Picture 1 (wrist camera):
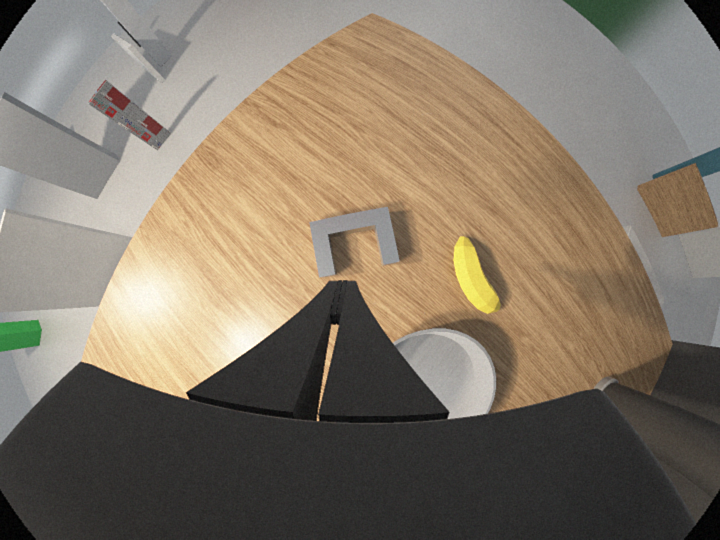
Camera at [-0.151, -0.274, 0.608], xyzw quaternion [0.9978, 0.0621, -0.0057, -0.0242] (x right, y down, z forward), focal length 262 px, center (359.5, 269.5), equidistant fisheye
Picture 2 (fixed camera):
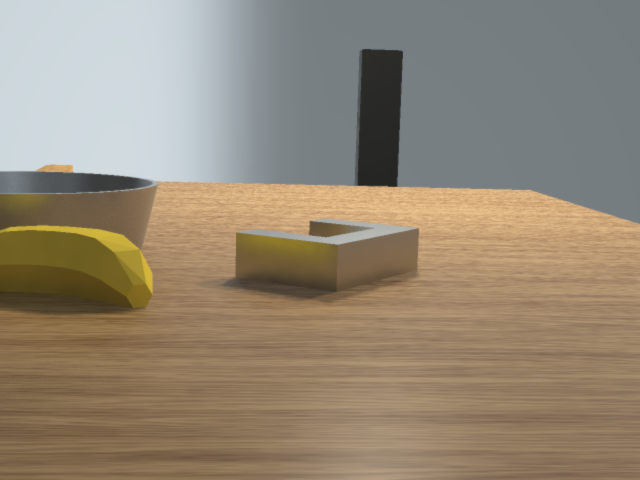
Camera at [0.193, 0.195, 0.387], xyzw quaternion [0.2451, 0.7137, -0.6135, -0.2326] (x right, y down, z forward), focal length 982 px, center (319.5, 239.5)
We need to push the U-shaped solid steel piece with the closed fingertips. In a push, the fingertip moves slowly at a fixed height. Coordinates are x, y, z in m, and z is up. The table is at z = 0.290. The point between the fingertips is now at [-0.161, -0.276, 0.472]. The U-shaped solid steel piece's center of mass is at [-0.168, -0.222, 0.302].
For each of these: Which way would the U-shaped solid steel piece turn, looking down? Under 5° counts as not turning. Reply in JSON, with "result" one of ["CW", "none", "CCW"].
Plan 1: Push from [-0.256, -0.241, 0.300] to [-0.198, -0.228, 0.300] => {"result": "none"}
